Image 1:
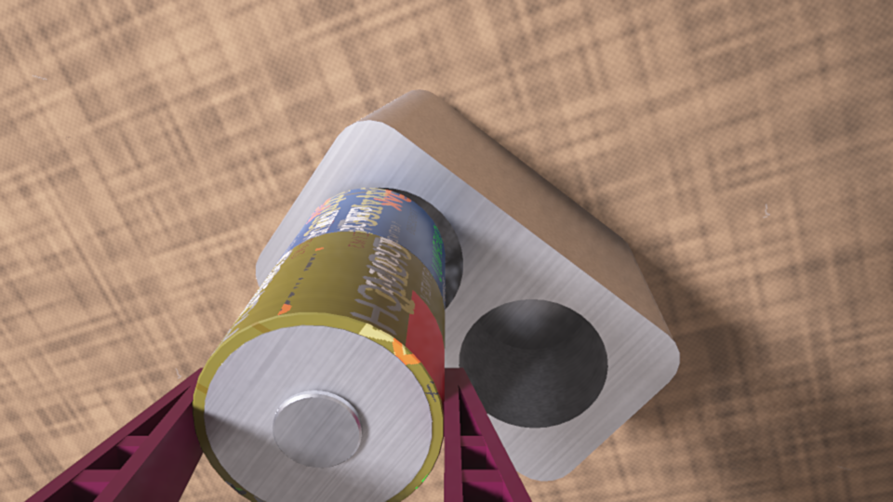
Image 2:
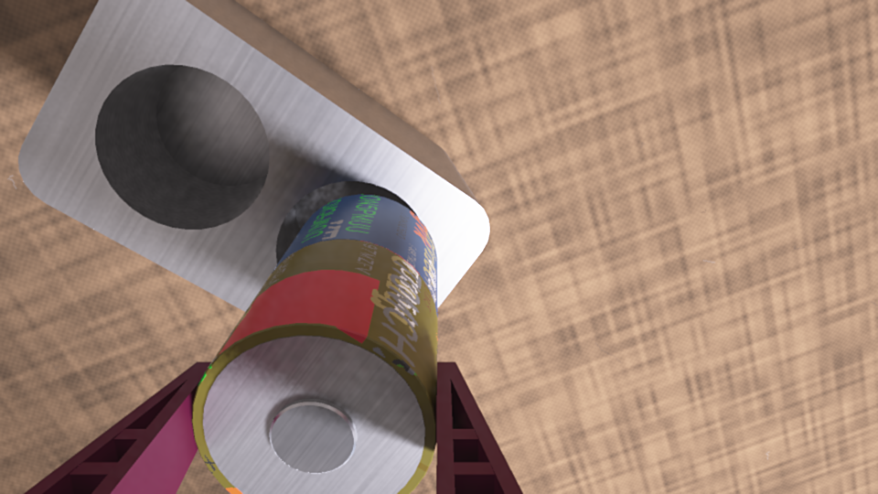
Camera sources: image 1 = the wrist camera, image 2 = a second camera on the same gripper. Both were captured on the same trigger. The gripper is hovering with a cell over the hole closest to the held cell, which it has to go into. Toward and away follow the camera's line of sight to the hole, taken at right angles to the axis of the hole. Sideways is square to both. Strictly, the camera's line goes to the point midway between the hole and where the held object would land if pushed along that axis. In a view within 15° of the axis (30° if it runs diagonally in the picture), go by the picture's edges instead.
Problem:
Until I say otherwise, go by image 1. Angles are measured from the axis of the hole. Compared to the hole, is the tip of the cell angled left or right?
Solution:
Left.

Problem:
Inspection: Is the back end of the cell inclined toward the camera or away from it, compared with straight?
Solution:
The back end is inclined 4° toward the camera.

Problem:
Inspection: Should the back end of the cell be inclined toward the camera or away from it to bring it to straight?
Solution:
The back end should be inclined 4° away from the camera.

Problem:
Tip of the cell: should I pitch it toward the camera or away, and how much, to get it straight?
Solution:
Toward, 4°

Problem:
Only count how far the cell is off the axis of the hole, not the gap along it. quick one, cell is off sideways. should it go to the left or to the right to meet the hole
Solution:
to the right
